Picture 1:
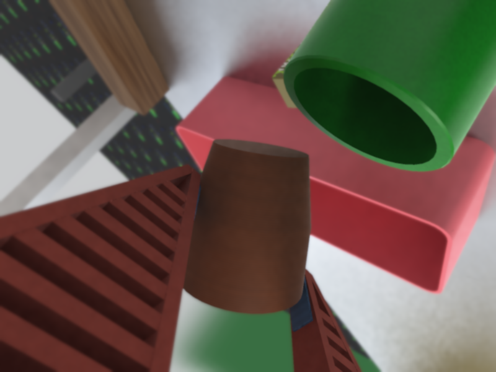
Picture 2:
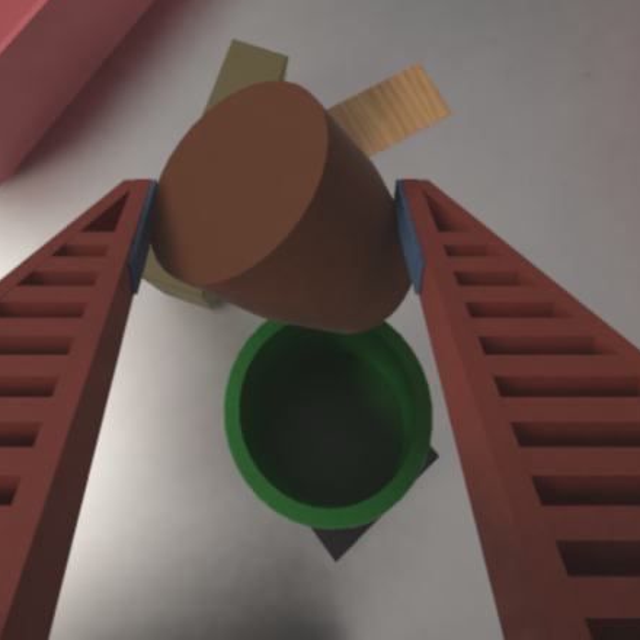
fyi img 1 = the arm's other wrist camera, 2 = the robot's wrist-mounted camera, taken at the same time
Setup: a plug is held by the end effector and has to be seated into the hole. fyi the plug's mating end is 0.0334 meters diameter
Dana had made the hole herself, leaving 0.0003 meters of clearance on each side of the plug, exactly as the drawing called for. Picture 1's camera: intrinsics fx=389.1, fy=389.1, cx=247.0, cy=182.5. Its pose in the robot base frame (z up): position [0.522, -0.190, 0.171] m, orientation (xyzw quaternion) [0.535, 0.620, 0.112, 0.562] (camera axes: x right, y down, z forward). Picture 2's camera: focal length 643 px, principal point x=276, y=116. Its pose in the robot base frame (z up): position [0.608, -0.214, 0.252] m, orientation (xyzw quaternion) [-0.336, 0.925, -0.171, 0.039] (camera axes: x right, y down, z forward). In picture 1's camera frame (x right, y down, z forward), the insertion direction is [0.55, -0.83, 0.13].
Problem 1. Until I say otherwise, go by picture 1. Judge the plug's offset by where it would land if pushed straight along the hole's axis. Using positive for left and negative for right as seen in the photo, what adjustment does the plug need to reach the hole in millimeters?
-16 mm

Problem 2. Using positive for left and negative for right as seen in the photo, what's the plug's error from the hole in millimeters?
+16 mm

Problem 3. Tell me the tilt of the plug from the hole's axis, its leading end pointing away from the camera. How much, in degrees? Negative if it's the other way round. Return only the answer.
-22

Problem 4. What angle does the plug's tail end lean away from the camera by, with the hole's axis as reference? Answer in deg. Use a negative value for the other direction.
+22

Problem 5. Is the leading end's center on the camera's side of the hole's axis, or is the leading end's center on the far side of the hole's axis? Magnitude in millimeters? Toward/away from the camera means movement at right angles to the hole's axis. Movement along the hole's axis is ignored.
18 mm to the far side
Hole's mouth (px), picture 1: x=359, y=120
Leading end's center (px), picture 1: x=261, y=147
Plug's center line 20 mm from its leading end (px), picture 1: x=249, y=219
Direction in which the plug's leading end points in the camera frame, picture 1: [0.15, -0.97, -0.21]
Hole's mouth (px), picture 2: x=326, y=405
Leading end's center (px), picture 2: x=356, y=267
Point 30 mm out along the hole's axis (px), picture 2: x=318, y=381
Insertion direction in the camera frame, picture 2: [0.11, 0.50, 0.86]
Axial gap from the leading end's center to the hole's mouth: 13 mm
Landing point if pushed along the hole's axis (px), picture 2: x=356, y=286
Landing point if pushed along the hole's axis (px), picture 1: x=287, y=107

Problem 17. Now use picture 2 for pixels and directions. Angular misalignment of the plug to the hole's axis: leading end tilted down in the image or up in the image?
Down

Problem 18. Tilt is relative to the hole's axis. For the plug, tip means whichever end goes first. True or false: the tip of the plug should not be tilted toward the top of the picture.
False
